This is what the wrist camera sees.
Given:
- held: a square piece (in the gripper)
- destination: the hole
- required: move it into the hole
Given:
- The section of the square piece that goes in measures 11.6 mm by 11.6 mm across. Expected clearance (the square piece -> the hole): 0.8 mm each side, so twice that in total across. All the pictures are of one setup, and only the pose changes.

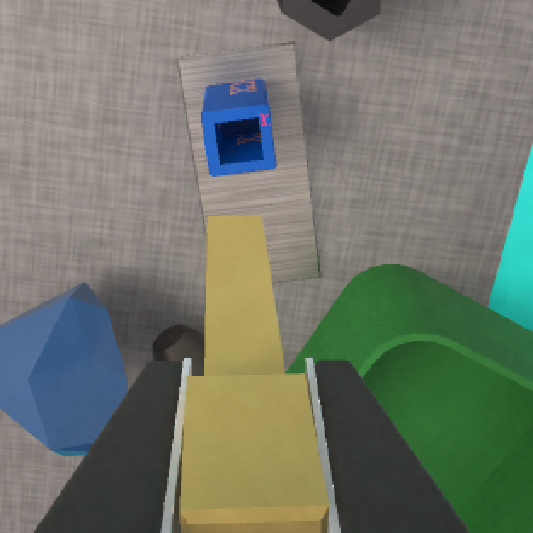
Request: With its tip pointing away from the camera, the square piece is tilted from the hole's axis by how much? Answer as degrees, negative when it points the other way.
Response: -1.7
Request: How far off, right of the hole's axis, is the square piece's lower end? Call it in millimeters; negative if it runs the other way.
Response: -1.0
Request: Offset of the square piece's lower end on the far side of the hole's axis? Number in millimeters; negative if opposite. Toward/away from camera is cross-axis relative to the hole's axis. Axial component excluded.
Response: 2.5
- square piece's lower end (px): [235, 240]

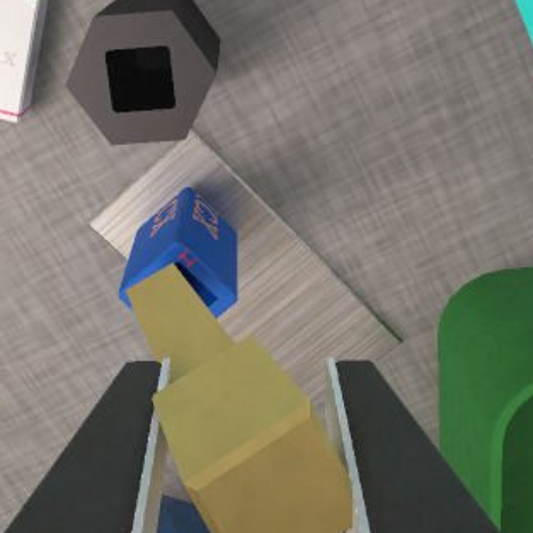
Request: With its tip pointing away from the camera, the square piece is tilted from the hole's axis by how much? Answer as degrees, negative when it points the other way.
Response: 16.3
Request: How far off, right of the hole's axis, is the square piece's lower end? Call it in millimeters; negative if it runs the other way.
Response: -3.5
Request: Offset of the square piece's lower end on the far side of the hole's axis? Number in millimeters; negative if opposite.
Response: -4.1
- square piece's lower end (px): [161, 299]

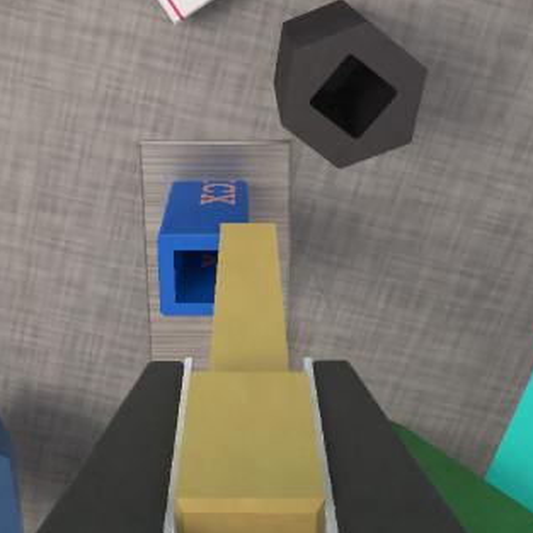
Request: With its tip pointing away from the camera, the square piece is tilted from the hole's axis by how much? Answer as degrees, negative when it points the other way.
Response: 0.0
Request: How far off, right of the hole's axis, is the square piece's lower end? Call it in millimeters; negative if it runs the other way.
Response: 9.5
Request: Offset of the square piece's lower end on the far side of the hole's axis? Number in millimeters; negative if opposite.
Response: -9.4
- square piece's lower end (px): [248, 247]

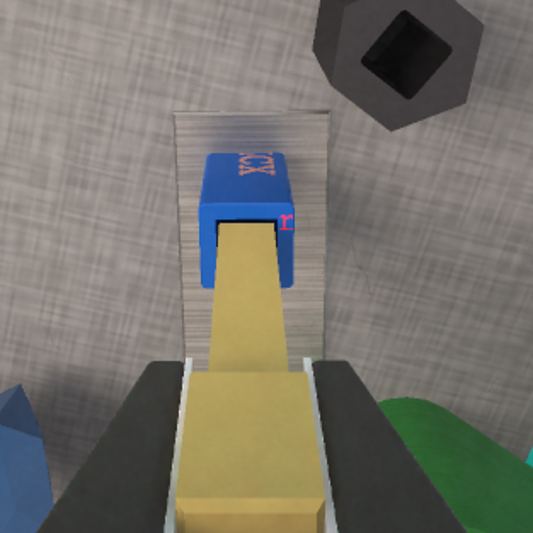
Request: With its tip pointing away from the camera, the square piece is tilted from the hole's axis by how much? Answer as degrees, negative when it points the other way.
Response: 0.0
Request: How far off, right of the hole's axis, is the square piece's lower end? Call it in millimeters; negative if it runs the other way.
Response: 0.0
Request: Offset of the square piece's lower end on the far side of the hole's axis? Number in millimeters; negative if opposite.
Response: 0.0
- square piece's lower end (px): [246, 247]
